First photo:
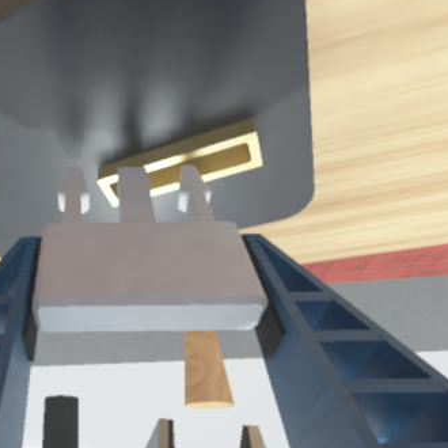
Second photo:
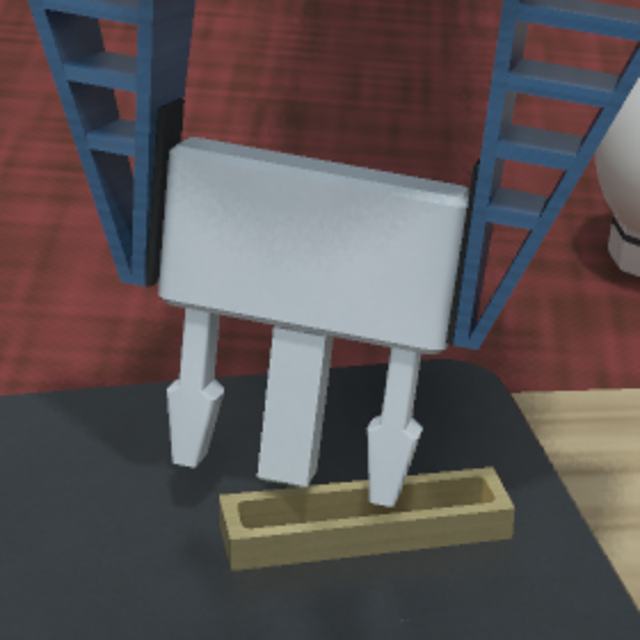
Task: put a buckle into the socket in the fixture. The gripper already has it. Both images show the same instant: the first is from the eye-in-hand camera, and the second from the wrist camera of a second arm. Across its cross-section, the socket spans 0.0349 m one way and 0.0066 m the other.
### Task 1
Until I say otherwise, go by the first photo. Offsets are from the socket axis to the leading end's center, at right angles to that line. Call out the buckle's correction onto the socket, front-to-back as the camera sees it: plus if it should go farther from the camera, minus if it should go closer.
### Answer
+1.9 mm

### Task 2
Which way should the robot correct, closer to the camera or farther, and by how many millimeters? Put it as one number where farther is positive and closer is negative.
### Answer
+1.9 mm

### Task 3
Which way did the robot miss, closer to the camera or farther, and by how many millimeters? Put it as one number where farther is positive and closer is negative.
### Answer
-1.9 mm

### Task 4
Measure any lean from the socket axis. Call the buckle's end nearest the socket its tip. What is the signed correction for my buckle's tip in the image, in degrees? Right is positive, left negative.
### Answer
5.2°

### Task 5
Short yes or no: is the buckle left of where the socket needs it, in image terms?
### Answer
Yes

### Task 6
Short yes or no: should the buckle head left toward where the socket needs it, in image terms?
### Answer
No

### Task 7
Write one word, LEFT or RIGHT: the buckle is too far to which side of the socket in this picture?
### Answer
LEFT

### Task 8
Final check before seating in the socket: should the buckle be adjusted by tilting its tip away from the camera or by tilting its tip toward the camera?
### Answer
It should be adjusted by tilting its tip 10.5° toward the camera.

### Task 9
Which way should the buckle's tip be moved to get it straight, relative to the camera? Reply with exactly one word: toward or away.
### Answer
toward

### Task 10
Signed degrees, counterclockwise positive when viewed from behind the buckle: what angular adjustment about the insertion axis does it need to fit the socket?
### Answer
+24.8

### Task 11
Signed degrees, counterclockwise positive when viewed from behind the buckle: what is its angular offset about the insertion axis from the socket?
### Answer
-24.8
